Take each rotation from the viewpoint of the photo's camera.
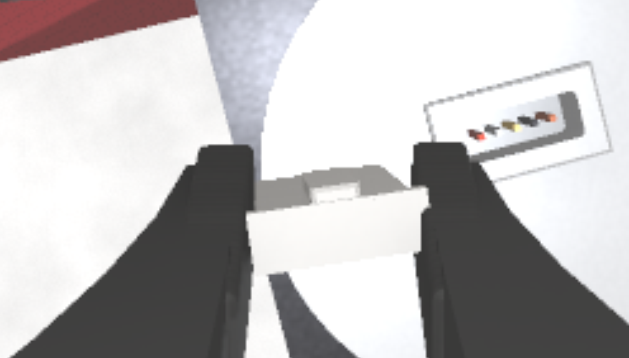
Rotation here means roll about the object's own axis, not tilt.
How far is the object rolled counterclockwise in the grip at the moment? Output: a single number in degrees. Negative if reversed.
+7
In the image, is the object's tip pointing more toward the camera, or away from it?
away
